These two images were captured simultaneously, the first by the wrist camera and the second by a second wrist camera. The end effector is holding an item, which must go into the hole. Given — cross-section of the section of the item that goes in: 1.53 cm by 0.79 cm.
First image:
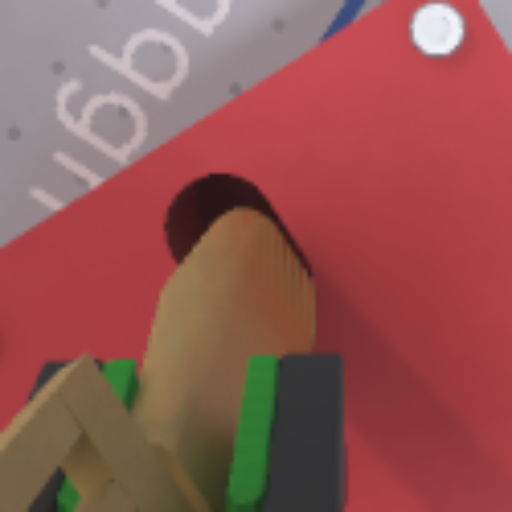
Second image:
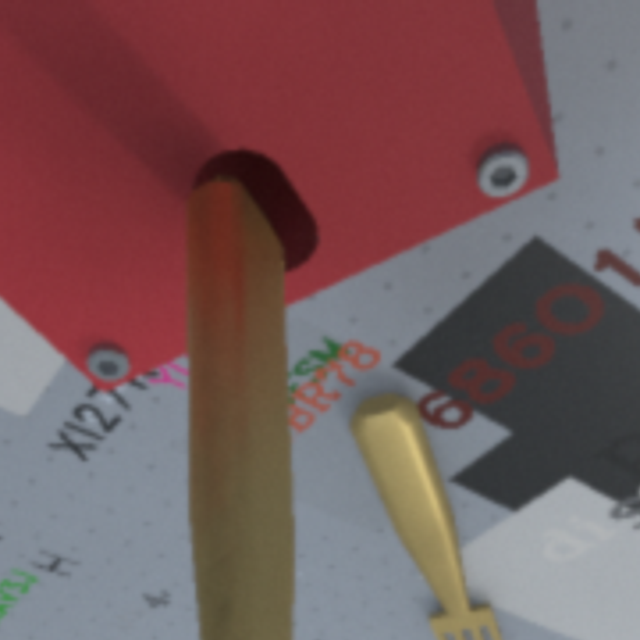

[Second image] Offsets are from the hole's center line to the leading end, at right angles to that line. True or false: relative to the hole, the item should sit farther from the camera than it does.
True

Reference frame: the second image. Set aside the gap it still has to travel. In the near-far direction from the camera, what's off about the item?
It's too near the camera.

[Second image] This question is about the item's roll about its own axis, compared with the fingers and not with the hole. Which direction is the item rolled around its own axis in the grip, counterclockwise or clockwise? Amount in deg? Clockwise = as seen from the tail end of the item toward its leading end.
counterclockwise, 32°

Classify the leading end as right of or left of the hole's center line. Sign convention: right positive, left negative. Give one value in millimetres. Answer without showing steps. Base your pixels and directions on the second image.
-2.7

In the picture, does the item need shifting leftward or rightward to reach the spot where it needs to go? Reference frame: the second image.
It needs shifting rightward.

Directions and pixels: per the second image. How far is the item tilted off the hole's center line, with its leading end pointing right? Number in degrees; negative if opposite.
0
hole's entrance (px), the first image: (239, 257)
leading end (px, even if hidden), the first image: (265, 269)
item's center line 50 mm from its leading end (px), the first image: (228, 354)
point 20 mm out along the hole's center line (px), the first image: (225, 283)
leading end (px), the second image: (235, 207)
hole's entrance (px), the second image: (257, 215)
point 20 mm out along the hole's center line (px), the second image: (261, 348)
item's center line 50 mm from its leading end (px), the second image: (244, 563)
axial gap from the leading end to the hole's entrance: 0.2 mm
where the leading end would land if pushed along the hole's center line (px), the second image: (235, 206)
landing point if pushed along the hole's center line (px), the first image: (265, 269)
